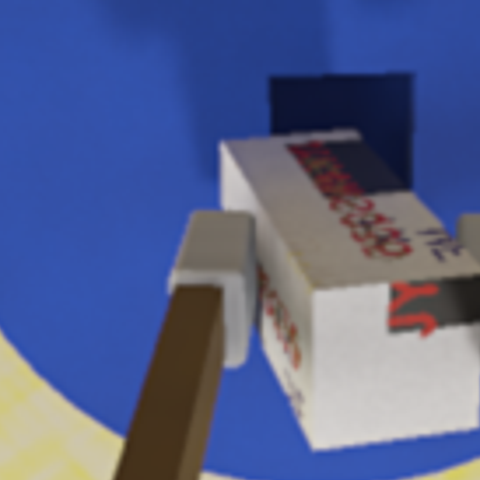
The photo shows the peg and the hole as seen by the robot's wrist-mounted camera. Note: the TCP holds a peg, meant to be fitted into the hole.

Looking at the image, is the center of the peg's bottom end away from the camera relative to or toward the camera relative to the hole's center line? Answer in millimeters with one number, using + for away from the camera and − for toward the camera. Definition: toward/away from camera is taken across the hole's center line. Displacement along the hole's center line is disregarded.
+2.2
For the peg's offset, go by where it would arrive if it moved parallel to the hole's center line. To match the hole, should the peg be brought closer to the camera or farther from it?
Closer
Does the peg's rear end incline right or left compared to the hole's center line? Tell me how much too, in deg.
Right, 9.1 degrees
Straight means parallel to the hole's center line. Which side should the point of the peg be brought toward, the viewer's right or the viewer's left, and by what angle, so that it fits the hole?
The viewer's right, 9.1°
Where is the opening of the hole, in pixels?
(342, 144)
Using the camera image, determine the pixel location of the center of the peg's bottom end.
(288, 199)
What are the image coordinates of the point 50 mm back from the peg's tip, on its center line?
(392, 352)
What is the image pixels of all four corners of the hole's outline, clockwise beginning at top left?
(268, 75), (416, 71), (411, 209), (270, 214)
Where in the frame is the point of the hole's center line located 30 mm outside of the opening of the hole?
(366, 216)
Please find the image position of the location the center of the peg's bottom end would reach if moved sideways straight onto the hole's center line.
(350, 168)
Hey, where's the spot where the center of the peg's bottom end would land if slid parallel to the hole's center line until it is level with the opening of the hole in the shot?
(283, 174)
